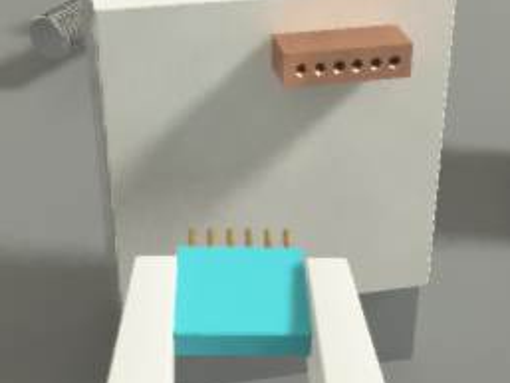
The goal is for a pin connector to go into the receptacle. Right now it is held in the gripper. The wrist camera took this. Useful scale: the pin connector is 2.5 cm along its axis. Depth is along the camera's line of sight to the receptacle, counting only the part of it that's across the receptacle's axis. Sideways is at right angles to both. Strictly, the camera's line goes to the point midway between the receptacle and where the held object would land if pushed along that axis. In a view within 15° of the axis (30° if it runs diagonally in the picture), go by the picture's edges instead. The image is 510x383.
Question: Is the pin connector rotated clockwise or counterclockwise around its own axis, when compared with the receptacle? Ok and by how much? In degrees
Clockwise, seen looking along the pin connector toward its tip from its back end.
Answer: clockwise, 2°
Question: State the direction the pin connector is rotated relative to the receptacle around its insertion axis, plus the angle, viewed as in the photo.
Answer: clockwise, 2°
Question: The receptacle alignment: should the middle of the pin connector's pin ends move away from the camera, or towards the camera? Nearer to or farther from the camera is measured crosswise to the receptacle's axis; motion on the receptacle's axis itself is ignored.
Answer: towards
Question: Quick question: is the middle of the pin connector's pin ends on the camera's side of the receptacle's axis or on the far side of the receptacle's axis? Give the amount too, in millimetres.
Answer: far side, 11.8 mm
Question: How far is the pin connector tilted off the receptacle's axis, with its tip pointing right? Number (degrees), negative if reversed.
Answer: 10
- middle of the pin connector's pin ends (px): [239, 231]
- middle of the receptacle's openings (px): [348, 65]
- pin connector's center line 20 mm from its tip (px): [241, 320]
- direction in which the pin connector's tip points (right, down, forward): [-0.04, -0.57, 0.82]
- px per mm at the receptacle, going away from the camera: 6.8
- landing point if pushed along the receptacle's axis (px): [233, 214]
